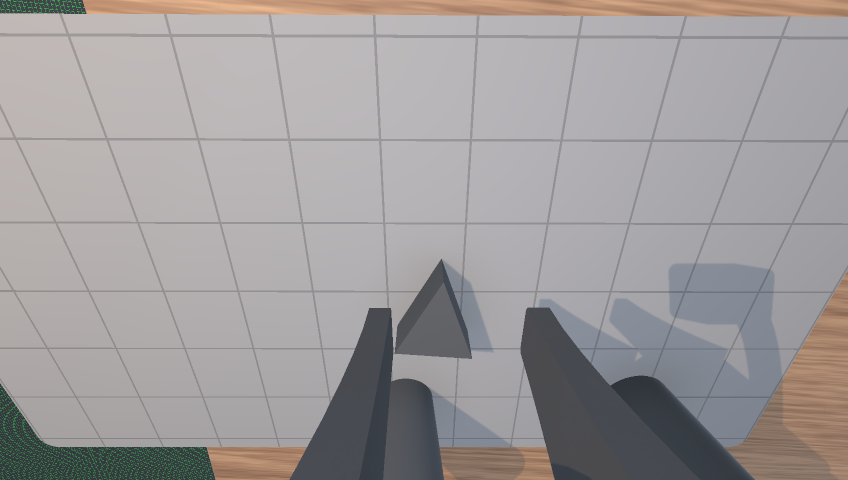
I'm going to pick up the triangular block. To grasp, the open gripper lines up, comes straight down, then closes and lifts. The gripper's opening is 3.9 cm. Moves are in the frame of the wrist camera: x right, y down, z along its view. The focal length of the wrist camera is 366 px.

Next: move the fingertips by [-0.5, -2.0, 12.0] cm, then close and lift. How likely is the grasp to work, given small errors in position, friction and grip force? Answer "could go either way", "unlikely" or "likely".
could go either way

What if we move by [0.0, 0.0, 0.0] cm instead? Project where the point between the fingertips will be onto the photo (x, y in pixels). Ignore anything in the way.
[457, 328]

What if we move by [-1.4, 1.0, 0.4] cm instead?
[409, 358]

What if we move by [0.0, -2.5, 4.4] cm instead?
[448, 244]

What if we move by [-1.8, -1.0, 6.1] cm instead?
[407, 275]
